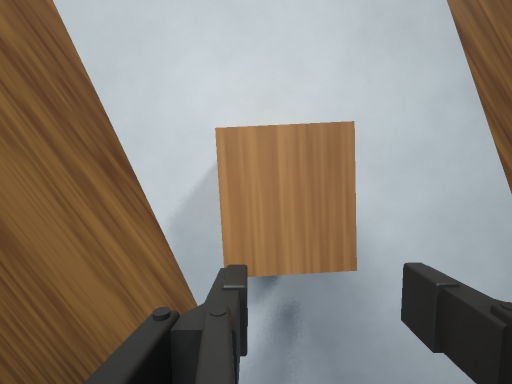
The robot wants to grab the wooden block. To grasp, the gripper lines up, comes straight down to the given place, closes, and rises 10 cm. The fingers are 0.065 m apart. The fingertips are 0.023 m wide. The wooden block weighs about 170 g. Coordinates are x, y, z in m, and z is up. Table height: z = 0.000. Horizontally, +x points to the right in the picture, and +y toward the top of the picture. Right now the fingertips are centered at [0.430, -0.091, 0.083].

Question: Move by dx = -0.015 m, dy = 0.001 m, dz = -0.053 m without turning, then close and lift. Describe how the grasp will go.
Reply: It's held firmly, and lifts cleanly.

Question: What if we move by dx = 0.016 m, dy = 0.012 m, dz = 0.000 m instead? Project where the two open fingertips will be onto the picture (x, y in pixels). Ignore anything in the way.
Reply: [285, 266] and [439, 264]

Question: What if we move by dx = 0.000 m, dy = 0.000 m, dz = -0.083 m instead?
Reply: [248, 240] and [337, 239]
